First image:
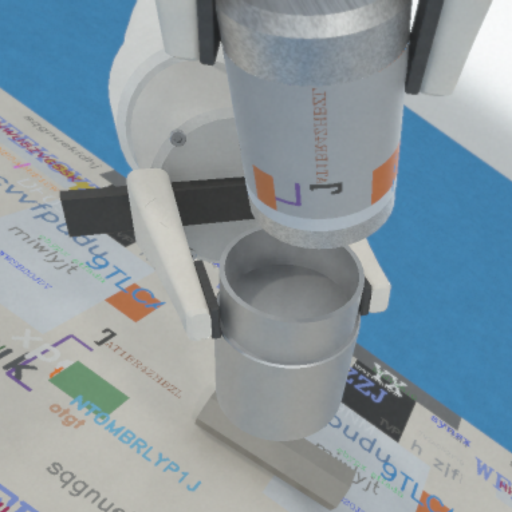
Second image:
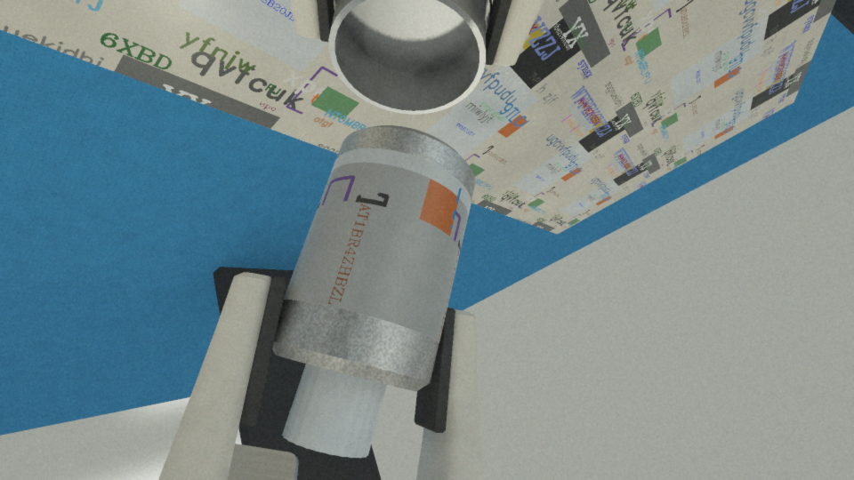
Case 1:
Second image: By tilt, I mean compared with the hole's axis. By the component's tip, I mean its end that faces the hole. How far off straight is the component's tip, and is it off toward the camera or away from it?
4°, toward the camera

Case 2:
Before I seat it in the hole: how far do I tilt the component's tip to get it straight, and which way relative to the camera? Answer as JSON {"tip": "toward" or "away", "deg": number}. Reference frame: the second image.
{"tip": "away", "deg": 4}

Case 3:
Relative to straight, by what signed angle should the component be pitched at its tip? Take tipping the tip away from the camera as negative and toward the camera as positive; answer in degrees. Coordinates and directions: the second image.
-4°

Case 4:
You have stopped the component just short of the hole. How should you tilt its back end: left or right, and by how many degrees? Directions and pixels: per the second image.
Right, 10°

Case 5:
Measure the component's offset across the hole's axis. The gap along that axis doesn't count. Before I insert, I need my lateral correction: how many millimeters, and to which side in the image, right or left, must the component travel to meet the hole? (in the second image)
3 mm, left

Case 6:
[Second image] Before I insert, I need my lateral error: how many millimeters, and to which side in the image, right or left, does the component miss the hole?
3 mm, right

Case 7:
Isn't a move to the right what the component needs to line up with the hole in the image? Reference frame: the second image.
No

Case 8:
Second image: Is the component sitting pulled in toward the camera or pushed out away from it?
Pushed out away from the camera, 6 mm.

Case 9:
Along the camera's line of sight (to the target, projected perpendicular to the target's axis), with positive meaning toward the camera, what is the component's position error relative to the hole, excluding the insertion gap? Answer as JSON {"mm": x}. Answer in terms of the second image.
{"mm": -6}

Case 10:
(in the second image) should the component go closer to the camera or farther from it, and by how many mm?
closer to the camera, 6 mm
